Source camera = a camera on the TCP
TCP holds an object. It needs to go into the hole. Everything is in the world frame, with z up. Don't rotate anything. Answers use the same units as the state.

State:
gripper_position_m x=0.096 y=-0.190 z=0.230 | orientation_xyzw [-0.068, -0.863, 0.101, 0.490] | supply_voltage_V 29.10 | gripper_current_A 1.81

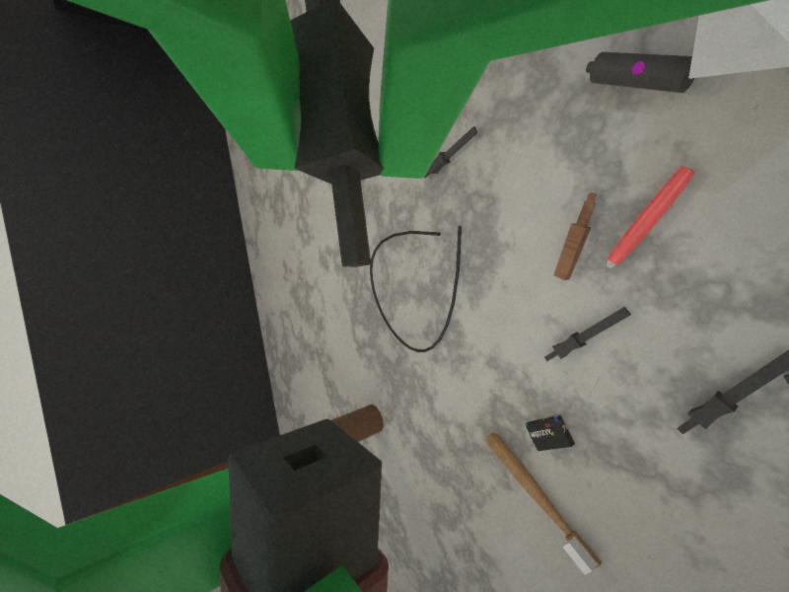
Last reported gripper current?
1.81 A
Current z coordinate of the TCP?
0.230
